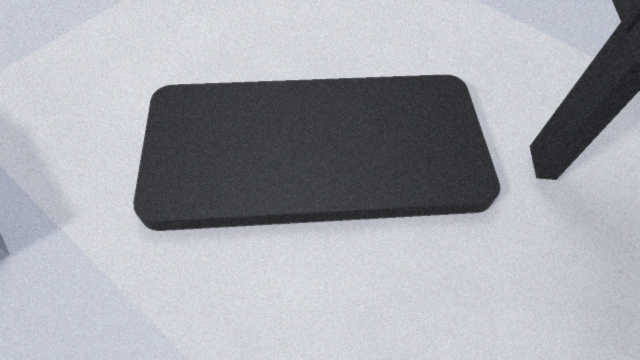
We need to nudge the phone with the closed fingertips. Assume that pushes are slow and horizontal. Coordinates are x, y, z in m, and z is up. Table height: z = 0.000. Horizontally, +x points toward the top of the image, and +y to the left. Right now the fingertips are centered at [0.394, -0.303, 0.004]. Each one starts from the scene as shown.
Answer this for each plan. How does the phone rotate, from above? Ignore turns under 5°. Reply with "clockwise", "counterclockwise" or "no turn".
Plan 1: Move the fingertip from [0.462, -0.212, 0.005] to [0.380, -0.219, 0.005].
clockwise
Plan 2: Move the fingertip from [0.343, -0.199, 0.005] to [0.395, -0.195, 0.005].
no turn
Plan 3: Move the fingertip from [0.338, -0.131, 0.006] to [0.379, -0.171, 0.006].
clockwise
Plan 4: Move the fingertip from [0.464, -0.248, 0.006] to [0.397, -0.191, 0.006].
clockwise
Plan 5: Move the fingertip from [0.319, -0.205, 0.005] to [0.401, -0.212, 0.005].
counterclockwise
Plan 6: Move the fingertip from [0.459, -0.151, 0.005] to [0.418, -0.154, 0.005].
counterclockwise
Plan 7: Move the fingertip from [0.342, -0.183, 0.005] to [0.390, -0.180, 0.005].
clockwise
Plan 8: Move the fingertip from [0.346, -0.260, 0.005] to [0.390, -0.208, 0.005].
counterclockwise
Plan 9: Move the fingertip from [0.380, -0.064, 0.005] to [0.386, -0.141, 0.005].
no turn
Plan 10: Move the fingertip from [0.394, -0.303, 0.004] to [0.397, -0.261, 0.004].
no turn
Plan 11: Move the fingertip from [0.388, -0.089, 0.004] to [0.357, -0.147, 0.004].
counterclockwise
